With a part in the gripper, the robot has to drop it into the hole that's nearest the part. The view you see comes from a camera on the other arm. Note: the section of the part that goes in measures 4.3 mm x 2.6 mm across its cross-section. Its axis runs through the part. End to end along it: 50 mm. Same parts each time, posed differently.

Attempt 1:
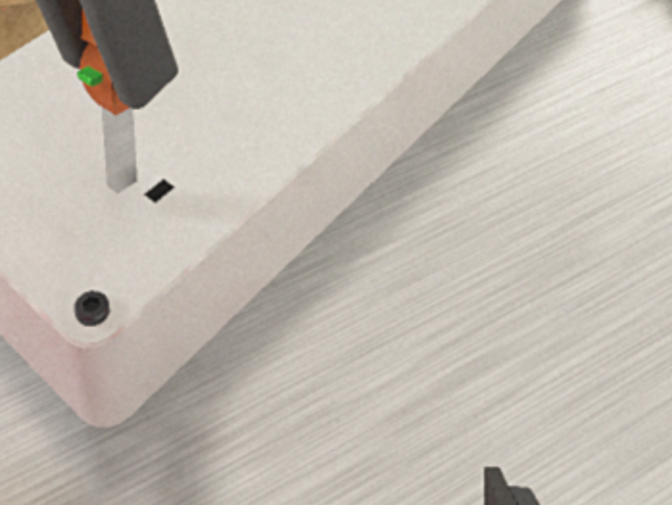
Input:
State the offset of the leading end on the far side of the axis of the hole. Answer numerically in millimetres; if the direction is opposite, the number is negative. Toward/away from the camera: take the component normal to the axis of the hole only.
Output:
-0.2

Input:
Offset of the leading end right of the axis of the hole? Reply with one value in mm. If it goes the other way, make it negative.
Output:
-5.9

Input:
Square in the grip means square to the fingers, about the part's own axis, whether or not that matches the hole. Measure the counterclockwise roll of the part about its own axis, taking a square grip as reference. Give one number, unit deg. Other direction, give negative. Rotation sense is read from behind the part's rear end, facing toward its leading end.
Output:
0

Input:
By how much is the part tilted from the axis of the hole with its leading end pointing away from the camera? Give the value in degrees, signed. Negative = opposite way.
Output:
-11

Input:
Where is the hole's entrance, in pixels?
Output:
[159, 190]

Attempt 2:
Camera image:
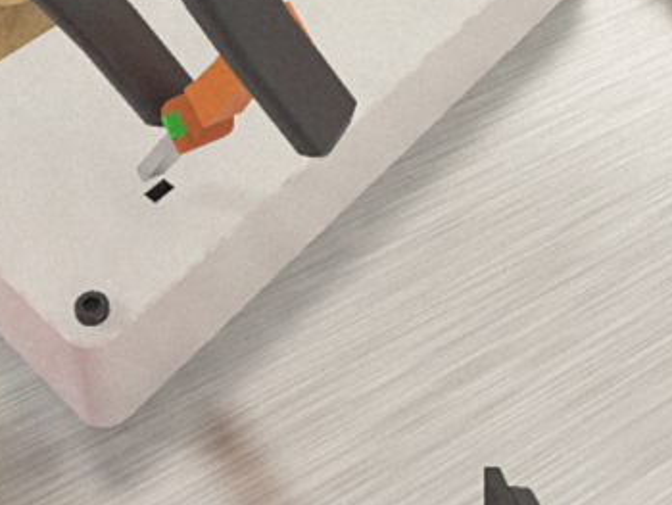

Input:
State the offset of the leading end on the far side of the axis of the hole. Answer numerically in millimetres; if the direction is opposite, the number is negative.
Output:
1.3

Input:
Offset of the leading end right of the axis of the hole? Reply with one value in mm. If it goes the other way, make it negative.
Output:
-1.3

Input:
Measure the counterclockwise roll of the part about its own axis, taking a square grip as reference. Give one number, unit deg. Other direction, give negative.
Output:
-3

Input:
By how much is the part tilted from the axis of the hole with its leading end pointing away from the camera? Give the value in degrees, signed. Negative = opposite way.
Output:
23

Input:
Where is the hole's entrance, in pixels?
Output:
[159, 190]

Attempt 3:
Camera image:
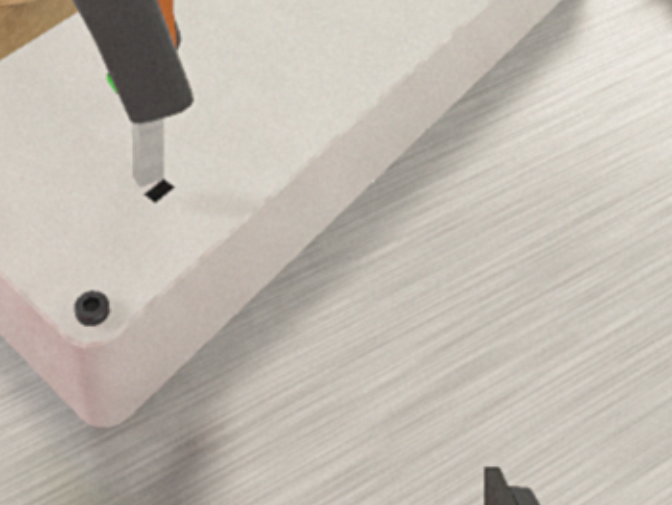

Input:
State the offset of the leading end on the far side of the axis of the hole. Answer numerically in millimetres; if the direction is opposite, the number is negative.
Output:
-0.3

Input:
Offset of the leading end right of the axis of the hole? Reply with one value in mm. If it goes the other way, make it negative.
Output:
-1.6

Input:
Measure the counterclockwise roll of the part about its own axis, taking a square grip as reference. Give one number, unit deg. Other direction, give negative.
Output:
20

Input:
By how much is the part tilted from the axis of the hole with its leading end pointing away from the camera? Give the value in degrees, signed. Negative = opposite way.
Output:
-1

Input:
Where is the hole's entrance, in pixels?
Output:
[159, 190]

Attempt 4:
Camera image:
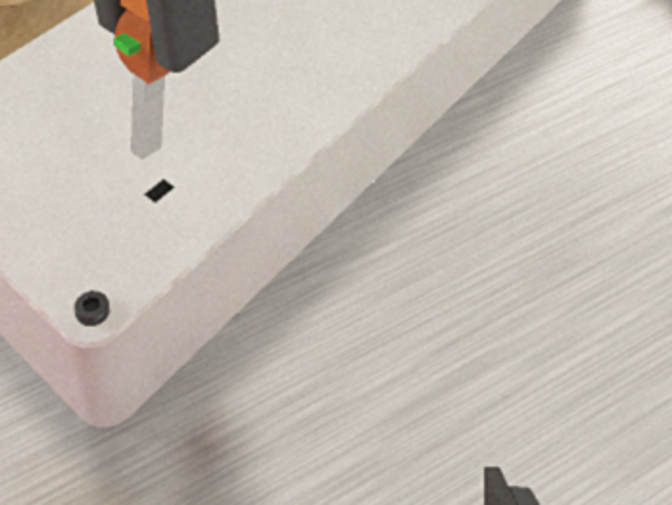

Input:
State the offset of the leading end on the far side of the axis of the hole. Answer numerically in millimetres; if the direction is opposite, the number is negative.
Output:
-0.8

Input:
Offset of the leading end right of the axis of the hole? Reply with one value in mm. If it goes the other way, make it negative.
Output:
-1.4

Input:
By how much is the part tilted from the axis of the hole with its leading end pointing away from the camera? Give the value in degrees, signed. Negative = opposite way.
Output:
-5

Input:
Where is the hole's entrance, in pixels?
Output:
[159, 190]

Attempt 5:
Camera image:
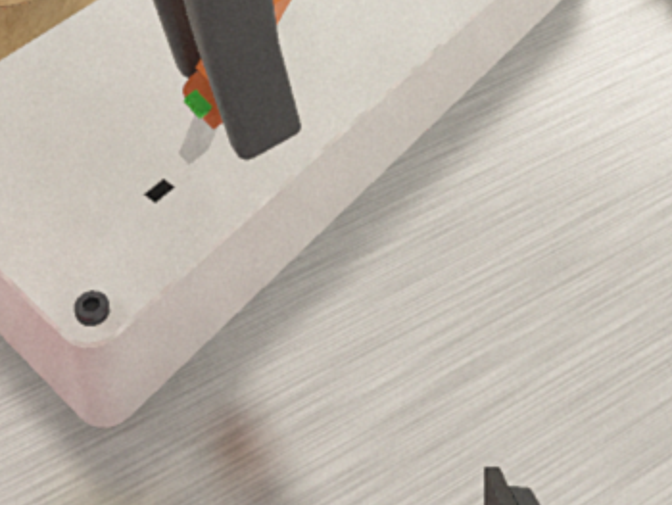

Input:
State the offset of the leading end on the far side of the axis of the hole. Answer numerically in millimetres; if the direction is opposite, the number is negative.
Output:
1.6

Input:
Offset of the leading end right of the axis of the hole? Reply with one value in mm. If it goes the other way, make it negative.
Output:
6.1

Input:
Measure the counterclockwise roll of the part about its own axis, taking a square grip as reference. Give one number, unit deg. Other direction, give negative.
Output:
21

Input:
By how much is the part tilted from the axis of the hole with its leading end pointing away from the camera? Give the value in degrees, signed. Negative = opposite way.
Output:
20

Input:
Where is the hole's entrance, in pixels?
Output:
[159, 190]

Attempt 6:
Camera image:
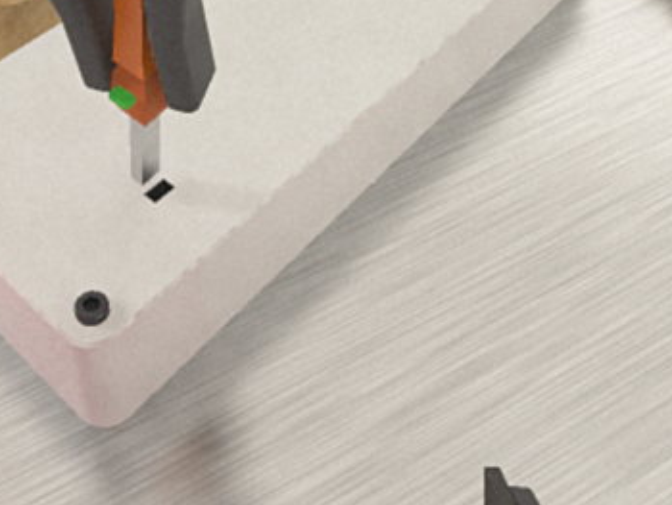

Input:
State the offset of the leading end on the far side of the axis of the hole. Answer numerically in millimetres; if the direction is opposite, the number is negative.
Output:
1.7

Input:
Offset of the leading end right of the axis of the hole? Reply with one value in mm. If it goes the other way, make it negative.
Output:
-1.9

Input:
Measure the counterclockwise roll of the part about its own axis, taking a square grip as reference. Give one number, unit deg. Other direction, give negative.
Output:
-19

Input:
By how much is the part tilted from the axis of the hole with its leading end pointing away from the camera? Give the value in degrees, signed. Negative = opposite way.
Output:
5

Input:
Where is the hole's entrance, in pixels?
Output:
[159, 190]

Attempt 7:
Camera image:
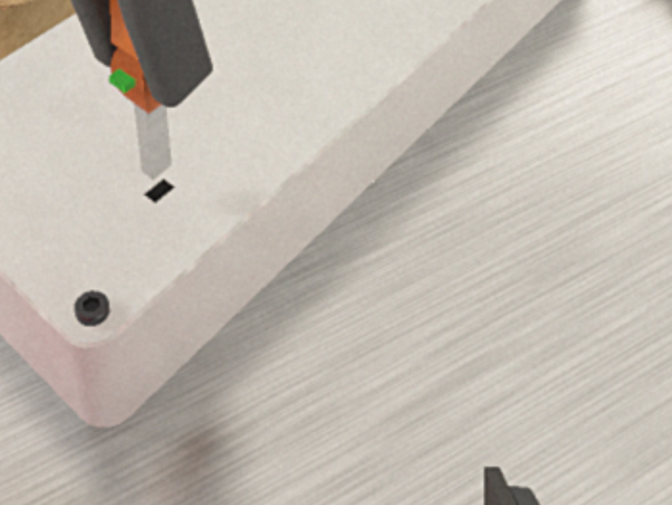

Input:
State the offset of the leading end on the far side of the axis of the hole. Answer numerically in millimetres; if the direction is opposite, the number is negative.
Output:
0.0

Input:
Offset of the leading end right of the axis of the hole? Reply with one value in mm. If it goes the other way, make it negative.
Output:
0.0

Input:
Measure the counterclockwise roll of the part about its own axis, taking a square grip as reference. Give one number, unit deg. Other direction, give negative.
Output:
0

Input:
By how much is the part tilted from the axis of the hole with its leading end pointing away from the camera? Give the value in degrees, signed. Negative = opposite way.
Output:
0

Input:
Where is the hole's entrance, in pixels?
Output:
[159, 190]

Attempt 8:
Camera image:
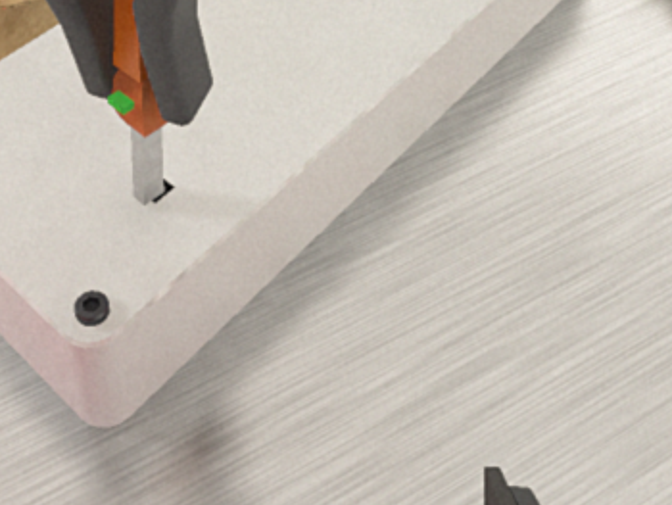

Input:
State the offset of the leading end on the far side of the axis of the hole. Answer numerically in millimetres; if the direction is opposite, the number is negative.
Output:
-1.1

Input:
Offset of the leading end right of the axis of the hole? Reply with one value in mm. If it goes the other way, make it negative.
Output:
-1.8

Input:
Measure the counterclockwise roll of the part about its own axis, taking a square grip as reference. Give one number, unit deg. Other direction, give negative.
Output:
-18

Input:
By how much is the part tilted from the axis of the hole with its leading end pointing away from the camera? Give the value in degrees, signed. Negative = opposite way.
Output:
-3

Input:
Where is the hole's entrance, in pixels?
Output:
[159, 190]
